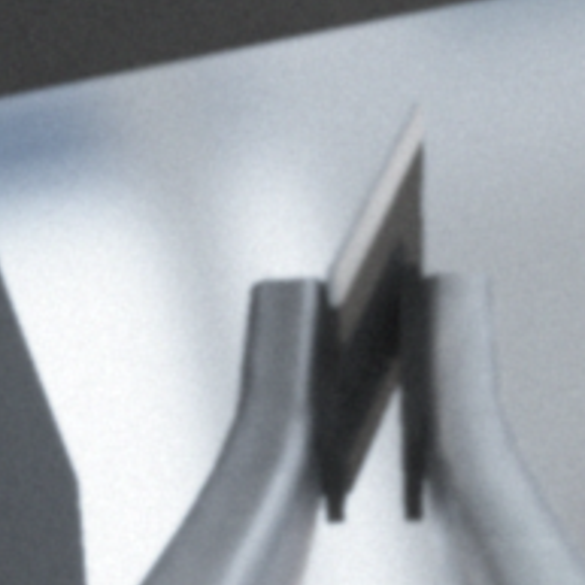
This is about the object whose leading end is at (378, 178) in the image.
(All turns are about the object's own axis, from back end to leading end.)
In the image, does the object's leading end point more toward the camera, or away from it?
toward

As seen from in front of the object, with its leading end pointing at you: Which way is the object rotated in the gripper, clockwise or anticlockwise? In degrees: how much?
clockwise, 17°
